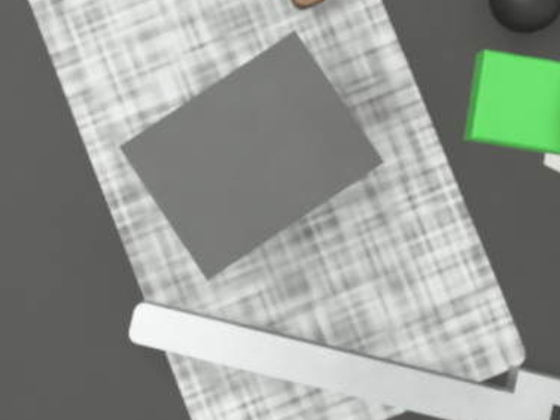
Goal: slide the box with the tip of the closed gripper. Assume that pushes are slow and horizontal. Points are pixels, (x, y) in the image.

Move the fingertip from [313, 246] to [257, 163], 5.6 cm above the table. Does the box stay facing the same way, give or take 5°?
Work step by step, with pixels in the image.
In the image, it goes mostly up.
The center of mass is at [248, 157].
The push's line passes through the center of mass.
Pushing up, through the center of mass, slides it with almost no turn.
Answer: Yes.
